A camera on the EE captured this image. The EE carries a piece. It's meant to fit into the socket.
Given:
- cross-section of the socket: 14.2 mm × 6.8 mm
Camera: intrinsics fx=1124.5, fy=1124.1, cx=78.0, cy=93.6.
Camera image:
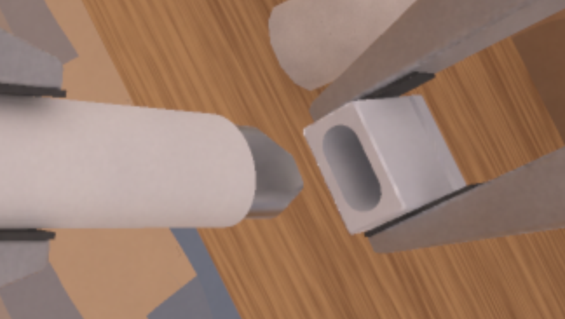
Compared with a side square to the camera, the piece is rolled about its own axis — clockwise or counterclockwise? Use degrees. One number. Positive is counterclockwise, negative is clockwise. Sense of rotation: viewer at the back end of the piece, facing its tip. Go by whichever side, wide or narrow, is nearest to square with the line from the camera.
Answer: 28.7

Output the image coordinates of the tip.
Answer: (291, 173)

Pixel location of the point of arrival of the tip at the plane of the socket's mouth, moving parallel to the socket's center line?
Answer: (367, 160)

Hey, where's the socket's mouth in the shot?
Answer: (351, 168)

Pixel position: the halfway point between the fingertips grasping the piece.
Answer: (33, 161)

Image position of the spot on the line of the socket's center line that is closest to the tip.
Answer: (274, 182)

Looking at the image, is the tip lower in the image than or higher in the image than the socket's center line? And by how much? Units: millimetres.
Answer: 0.8 mm higher

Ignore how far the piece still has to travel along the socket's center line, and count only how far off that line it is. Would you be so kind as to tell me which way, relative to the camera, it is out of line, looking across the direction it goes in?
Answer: Toward the camera

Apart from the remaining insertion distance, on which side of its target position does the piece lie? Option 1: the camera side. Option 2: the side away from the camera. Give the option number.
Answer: 1

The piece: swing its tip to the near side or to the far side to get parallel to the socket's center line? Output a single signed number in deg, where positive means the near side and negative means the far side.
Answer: -2.1

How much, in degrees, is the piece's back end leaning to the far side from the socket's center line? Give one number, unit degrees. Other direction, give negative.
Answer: 2.1

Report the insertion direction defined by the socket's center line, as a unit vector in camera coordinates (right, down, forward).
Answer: [0.69, -0.05, 0.73]

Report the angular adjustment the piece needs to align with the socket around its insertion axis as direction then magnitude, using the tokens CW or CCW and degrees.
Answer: CW 2.6

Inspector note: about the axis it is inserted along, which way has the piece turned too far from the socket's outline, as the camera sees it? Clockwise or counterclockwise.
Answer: counterclockwise

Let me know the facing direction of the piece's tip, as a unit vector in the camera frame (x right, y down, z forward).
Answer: [0.73, 0.08, 0.68]

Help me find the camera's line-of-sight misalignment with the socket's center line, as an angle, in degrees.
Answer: 30.4

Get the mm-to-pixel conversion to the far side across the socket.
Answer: 5.7

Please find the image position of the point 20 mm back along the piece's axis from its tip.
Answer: (197, 169)
